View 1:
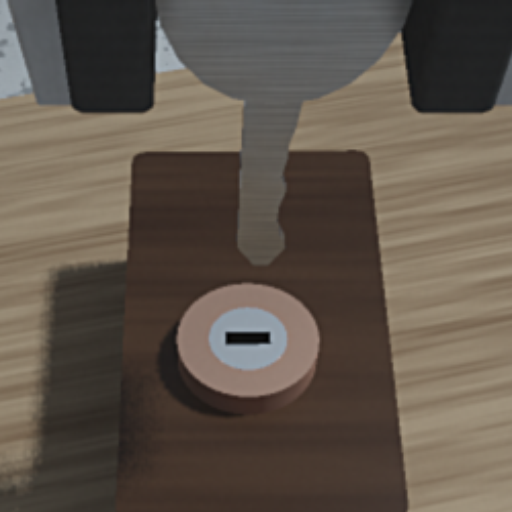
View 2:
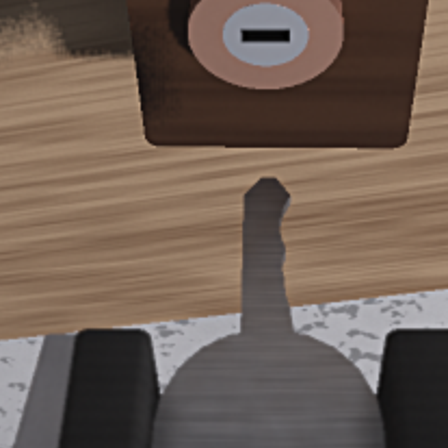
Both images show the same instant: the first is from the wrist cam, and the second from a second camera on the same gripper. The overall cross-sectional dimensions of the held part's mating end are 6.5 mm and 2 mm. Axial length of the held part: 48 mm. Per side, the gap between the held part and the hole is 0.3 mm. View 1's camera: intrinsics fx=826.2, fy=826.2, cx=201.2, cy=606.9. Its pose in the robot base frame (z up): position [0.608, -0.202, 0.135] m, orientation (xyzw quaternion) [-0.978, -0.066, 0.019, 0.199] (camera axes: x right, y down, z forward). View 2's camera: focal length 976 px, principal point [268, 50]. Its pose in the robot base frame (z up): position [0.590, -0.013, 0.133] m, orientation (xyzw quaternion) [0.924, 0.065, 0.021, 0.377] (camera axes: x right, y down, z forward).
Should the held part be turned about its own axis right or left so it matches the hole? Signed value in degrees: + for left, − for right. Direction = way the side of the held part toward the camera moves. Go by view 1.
0

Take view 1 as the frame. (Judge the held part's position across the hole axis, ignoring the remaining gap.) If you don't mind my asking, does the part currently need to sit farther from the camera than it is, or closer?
farther

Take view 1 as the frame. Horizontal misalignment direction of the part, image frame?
right

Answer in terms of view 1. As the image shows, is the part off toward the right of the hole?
Yes

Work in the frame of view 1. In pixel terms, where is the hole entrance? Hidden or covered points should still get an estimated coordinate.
[248, 338]

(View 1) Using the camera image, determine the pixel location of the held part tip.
[260, 259]

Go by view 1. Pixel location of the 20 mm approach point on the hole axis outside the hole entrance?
[254, 238]

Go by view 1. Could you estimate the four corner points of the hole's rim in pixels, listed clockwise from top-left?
[225, 331], [270, 331], [270, 344], [225, 345]

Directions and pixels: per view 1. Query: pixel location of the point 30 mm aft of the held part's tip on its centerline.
[280, 24]

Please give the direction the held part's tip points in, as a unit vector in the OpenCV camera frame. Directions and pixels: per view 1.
[0.00, 0.39, 0.92]

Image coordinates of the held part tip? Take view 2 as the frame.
[268, 181]

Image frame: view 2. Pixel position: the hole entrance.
[265, 35]

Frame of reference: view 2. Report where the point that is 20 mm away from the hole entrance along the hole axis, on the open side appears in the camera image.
[263, 140]

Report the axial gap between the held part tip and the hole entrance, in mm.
22.0 mm

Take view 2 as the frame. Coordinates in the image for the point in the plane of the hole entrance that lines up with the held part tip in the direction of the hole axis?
[269, 64]

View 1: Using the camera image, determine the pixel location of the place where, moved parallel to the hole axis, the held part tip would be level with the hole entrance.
[253, 368]

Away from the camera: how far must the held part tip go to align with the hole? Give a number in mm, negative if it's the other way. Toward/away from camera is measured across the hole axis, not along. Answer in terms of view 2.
-6.0
